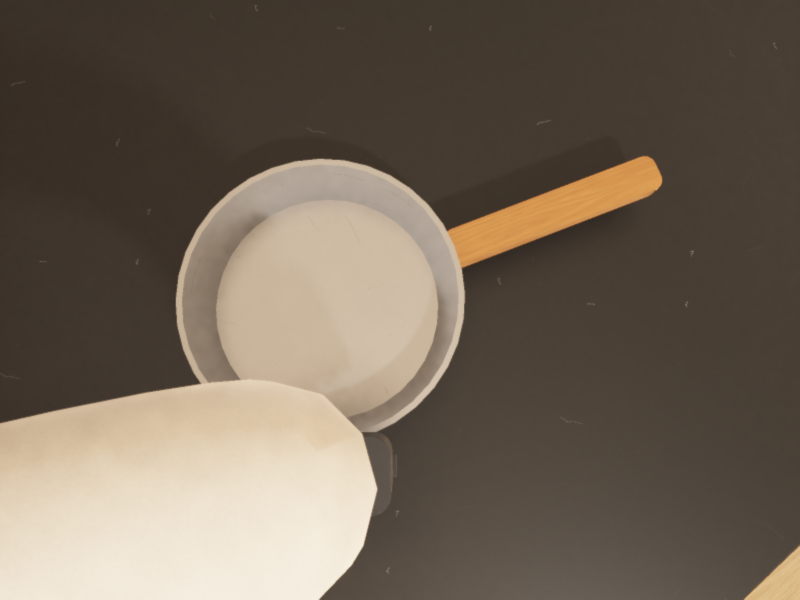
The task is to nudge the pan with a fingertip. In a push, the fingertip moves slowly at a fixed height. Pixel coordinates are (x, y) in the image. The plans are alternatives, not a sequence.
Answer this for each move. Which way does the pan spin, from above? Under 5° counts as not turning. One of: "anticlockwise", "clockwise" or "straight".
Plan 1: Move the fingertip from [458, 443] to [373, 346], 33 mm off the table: straight
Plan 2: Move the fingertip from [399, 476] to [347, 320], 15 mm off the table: straight
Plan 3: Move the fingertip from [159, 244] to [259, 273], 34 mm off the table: straight
